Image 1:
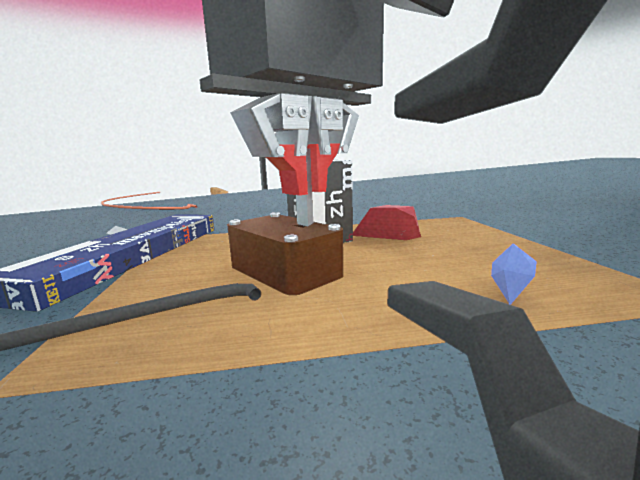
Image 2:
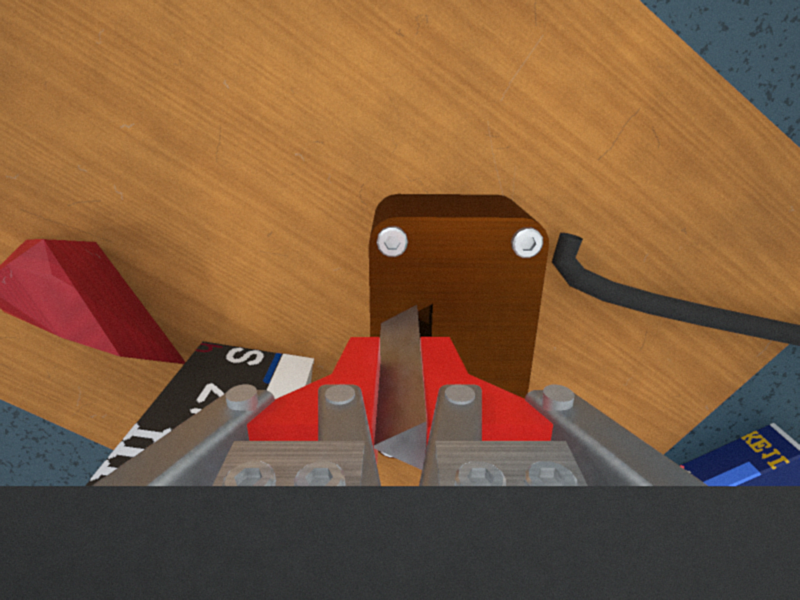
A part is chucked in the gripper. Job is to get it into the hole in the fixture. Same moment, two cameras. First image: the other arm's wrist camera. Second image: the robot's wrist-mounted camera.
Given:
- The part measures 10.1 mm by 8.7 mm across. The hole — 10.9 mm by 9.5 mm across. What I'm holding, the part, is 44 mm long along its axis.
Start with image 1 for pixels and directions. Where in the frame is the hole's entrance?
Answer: (301, 225)
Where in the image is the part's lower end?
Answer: (306, 224)
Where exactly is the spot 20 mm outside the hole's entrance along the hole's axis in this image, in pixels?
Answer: (299, 192)
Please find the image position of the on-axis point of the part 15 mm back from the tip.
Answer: (305, 199)
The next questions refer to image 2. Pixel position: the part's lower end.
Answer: (404, 323)
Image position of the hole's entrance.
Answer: (419, 323)
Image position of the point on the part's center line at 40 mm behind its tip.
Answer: (407, 428)
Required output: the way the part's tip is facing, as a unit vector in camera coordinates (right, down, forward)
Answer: [0.00, -0.40, 0.92]
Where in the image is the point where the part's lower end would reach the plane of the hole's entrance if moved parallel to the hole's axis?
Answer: (404, 323)
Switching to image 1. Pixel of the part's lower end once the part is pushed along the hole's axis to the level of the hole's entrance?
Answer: (306, 224)
